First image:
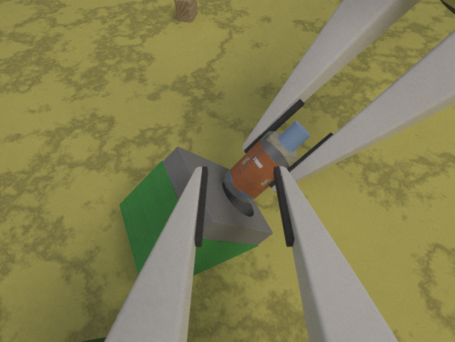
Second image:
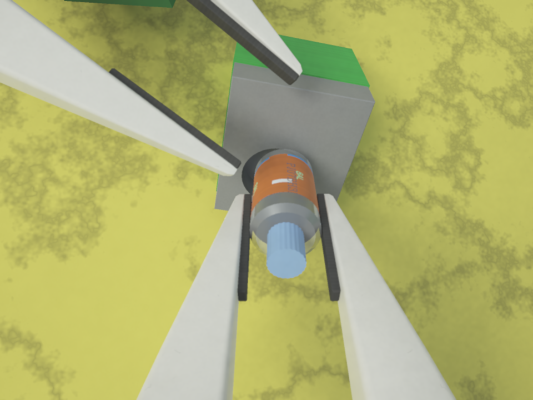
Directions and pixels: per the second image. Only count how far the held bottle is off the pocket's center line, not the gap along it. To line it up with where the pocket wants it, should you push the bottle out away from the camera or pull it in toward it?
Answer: Push out
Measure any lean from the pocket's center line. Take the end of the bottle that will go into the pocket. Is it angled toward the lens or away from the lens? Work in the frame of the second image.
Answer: Away from the lens
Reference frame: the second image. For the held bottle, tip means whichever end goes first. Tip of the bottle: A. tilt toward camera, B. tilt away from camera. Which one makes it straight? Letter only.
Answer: A
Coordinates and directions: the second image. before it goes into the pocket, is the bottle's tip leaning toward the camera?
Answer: no
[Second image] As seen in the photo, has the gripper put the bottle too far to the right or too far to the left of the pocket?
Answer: It has put it too far to the right.
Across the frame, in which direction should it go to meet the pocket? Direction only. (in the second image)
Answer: left
